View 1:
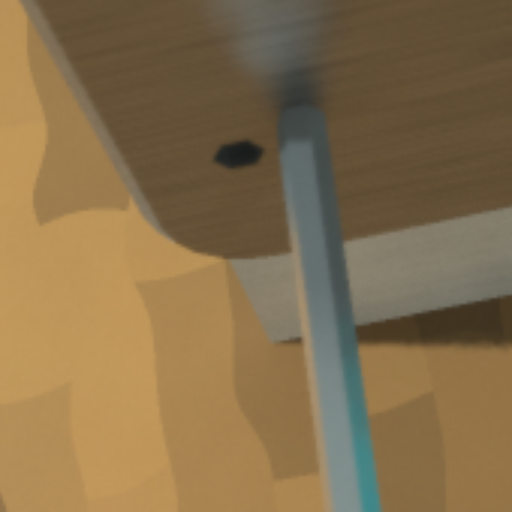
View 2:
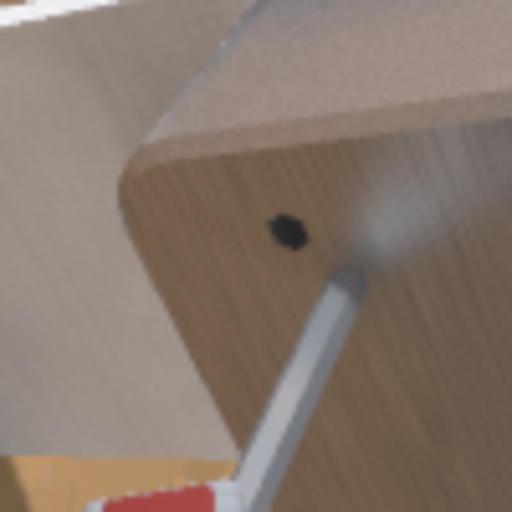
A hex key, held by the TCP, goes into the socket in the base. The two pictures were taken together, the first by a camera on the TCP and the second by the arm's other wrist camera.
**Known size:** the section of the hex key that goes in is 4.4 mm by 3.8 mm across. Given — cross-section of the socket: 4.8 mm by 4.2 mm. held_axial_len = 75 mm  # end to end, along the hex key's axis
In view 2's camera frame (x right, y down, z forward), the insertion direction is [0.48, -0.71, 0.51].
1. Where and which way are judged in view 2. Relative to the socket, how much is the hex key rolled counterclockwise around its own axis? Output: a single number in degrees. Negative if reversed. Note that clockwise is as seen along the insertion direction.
5
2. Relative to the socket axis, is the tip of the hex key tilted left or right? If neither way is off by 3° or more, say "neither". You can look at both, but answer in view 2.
left
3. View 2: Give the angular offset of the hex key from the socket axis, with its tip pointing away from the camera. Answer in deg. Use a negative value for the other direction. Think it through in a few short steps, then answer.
If it were straight, the hex key would be seen about 47° from end-on
It's seen about 41° from end-on
Its rear end leans 47 - 41 = 6° towards the camera, so its tip points away from the camera
=> 6
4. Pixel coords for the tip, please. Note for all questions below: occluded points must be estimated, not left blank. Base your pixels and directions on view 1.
(300, 117)
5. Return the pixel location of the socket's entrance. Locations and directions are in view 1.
(238, 154)
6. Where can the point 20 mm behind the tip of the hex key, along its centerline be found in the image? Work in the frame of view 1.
(326, 312)
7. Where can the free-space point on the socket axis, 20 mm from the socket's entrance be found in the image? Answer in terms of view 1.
(267, 360)
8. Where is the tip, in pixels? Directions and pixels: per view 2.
(347, 283)
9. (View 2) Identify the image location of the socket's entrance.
(288, 232)
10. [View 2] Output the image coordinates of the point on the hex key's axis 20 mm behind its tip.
(285, 416)
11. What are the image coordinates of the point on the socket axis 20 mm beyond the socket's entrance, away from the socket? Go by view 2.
(197, 363)
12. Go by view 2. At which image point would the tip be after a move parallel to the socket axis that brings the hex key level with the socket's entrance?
(349, 280)
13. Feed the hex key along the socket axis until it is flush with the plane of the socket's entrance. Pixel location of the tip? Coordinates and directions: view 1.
(299, 113)
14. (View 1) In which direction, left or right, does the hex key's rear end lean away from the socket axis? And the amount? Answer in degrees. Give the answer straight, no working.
1° left
